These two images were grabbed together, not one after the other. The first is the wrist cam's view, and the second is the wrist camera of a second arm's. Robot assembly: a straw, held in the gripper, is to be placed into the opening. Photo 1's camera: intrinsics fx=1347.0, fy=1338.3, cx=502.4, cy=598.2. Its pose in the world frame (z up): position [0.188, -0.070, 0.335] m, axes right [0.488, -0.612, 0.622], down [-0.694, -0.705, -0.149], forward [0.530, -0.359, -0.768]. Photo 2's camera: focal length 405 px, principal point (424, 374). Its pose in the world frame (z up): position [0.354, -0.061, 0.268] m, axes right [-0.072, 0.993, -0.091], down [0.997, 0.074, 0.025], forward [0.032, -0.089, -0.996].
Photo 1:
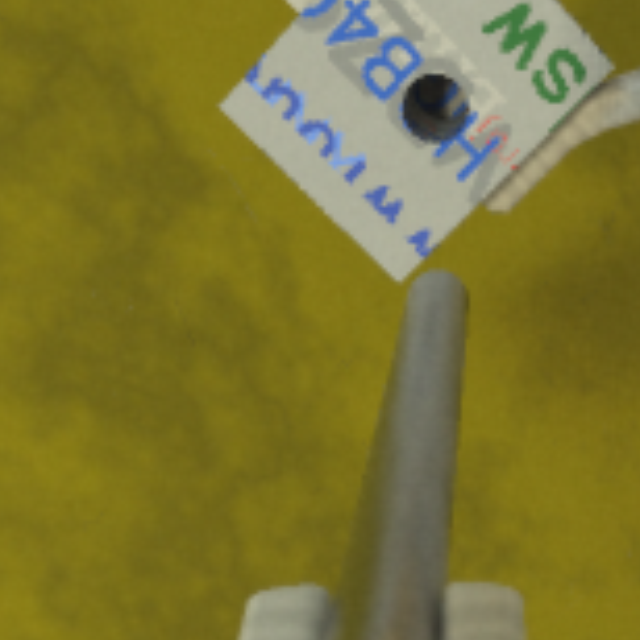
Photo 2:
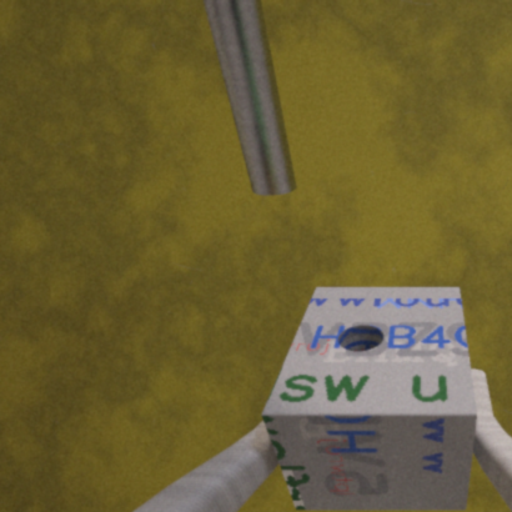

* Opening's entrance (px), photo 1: (435, 109)
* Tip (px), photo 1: (438, 301)
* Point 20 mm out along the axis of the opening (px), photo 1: (429, 126)
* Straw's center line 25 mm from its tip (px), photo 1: (430, 348)
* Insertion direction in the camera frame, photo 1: [0.00, -0.45, 0.89]
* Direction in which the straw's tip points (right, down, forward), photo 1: [0.00, -0.45, 0.89]
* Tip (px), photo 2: (274, 188)
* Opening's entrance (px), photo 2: (361, 337)
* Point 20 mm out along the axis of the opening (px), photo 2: (350, 254)
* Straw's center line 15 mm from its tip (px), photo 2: (256, 106)
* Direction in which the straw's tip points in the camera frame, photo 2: [0.00, 0.77, 0.64]
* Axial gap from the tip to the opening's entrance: 28 mm
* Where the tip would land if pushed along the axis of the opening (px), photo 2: (300, 302)
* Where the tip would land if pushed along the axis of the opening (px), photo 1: (444, 258)

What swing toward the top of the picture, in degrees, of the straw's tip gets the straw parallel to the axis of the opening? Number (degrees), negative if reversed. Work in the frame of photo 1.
0

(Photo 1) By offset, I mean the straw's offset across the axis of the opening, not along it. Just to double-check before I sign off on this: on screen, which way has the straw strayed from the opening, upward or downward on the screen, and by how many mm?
Downward, 24 mm

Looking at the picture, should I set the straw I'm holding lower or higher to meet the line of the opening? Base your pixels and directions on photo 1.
higher

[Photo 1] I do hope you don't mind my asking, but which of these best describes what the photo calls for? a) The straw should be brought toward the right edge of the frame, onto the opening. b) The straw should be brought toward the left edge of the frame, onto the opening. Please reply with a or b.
b

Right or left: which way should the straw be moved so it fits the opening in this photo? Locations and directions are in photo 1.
left

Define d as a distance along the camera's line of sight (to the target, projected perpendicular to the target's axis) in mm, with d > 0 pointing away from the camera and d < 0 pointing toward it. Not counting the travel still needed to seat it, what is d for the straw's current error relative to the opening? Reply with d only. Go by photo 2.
20

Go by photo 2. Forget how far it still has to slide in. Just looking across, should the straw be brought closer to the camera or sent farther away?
closer
